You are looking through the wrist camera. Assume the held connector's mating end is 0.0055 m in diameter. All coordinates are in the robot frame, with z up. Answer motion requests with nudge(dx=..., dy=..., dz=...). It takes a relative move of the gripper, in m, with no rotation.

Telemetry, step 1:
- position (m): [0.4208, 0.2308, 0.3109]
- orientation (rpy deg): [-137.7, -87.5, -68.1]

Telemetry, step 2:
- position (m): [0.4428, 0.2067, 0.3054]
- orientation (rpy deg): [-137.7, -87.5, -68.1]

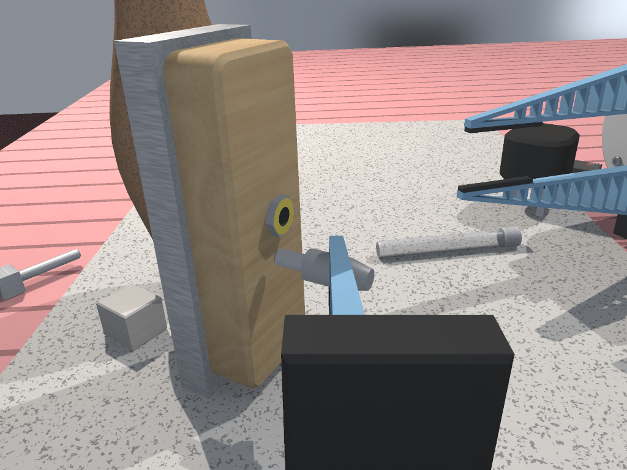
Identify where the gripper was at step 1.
[0.4208, 0.2308, 0.3109]
